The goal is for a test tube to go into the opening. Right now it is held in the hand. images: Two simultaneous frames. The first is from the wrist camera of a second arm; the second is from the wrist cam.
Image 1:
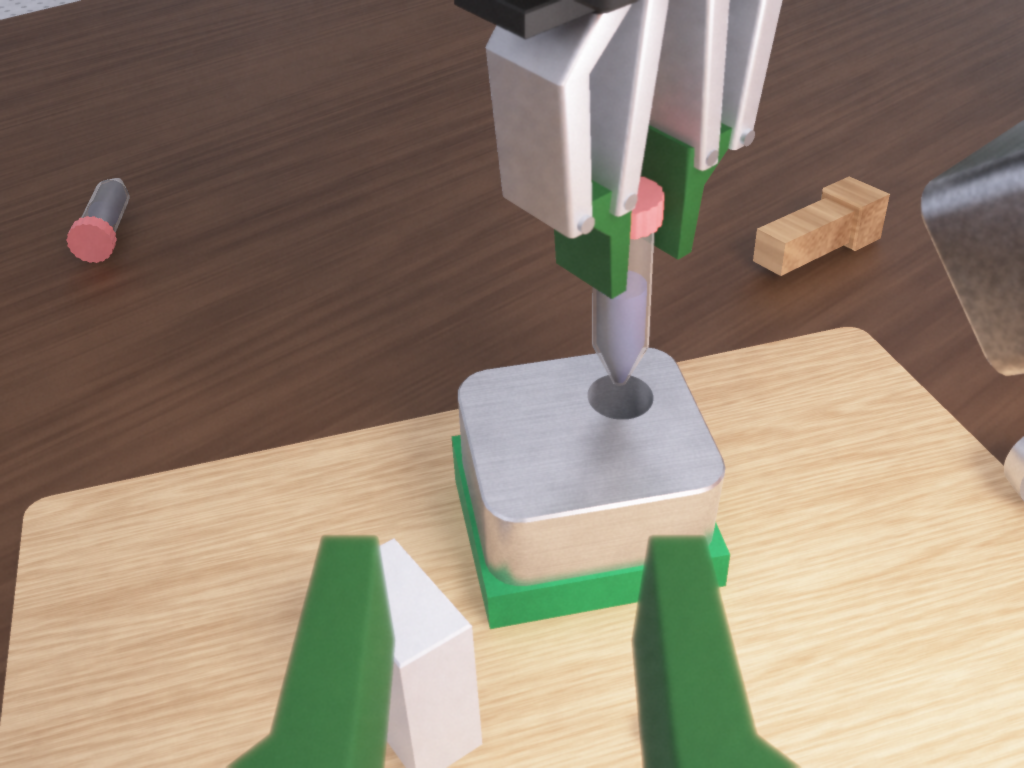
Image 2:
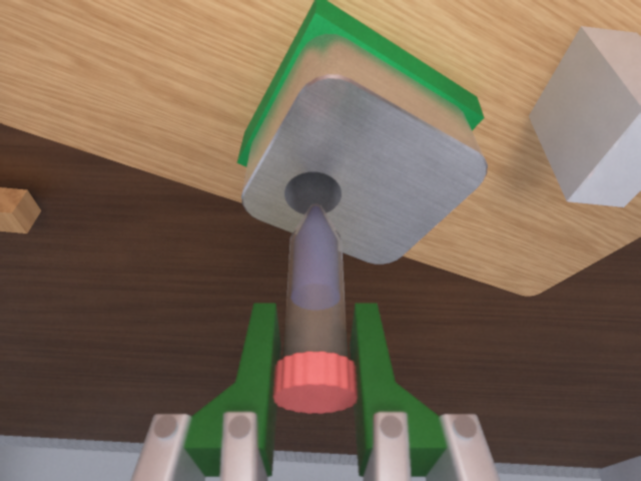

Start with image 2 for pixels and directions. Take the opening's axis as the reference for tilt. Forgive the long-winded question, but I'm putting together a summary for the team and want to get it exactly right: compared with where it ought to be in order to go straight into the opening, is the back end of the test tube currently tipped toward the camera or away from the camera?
Away
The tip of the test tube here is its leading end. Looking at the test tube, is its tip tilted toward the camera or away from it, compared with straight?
toward
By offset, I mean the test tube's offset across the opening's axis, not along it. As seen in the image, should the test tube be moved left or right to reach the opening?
Left
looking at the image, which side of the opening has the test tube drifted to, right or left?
right
